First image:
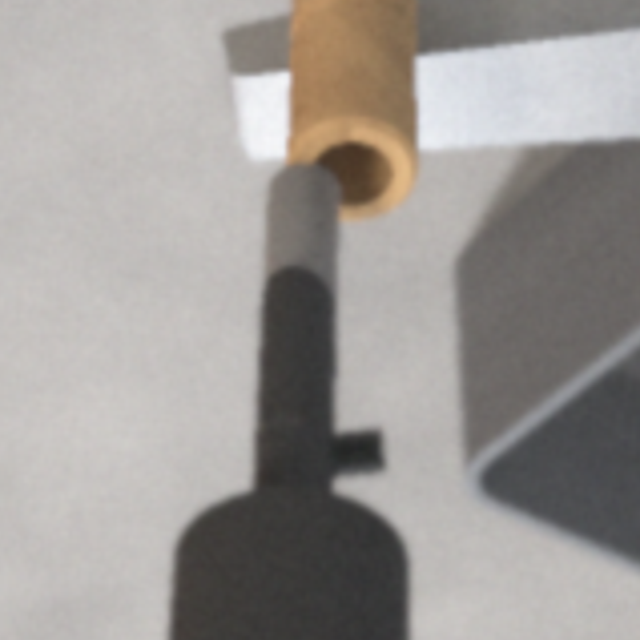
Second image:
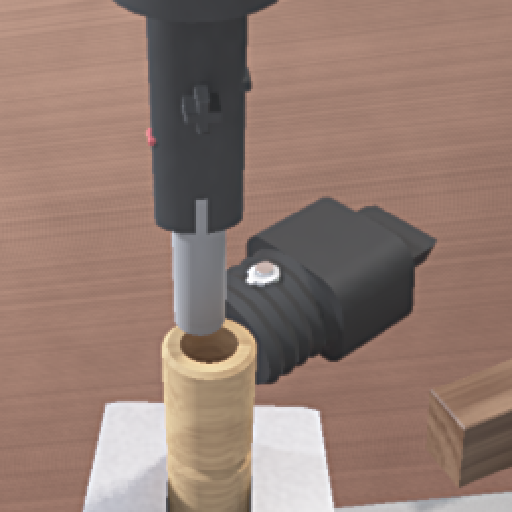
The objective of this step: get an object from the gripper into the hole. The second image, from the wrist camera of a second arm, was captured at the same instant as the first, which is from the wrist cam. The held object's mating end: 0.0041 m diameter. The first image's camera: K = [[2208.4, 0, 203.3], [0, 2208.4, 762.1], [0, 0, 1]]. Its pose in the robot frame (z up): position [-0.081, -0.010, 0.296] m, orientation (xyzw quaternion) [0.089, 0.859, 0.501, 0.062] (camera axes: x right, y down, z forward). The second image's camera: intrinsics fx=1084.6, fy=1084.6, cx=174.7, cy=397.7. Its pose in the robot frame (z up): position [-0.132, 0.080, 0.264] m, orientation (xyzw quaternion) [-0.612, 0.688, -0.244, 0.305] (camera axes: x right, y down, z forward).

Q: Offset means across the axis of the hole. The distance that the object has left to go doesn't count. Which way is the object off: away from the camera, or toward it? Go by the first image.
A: away
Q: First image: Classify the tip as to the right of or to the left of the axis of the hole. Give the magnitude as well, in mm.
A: Left, 2.7 mm
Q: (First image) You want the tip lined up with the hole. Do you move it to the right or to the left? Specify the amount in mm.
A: Right, 2.7 mm
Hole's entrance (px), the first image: [351, 174]
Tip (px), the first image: [303, 189]
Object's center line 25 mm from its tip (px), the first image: [292, 527]
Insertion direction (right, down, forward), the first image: [0.05, -0.82, 0.57]
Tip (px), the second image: [200, 319]
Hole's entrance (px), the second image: [209, 343]
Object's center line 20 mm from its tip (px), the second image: [197, 90]
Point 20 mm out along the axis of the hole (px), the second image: [208, 112]
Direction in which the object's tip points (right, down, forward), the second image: [0.02, 0.72, 0.69]
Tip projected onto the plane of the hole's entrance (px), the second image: [200, 321]
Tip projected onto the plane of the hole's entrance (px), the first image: [303, 188]
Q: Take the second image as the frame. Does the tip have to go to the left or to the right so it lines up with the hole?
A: Right
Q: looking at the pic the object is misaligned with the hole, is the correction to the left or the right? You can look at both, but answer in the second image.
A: to the right
